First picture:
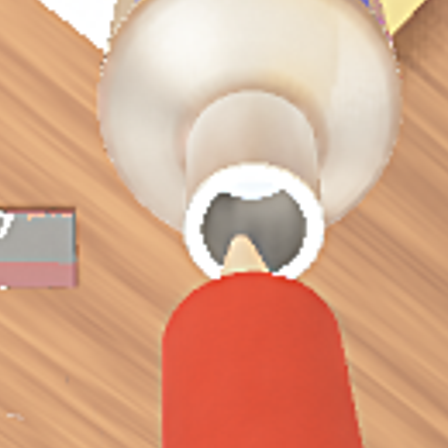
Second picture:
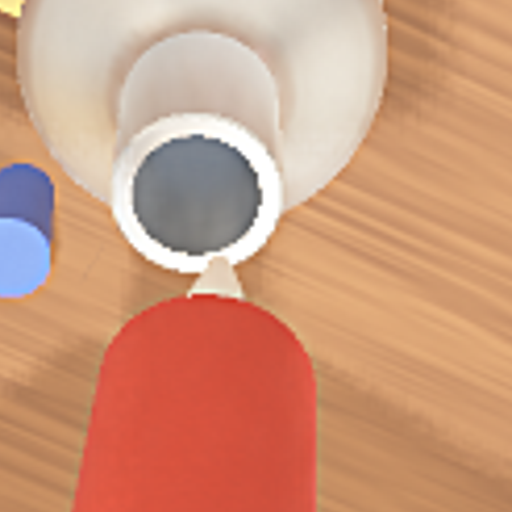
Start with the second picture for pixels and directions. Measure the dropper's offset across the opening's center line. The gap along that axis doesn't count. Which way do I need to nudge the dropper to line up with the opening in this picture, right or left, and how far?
Left, 3 mm
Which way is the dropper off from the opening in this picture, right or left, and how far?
Right, 3 mm
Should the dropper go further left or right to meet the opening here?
left
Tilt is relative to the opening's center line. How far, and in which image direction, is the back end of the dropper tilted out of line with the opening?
2.3° to the left
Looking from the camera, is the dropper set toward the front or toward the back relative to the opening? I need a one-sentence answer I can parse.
It is set toward the back.
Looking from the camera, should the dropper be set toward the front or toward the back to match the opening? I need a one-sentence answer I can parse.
It should be set toward the front.
